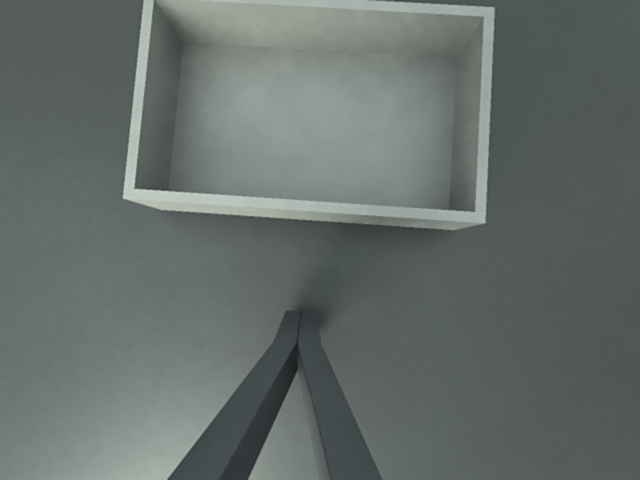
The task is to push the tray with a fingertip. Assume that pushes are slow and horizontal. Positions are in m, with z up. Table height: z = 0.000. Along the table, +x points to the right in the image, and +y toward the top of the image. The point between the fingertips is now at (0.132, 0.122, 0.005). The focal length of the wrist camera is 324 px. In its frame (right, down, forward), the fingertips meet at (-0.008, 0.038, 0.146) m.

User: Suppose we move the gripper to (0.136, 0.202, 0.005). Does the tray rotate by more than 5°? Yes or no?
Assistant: No

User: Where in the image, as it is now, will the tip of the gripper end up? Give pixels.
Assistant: (312, 149)

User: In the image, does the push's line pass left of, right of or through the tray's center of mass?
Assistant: Through it
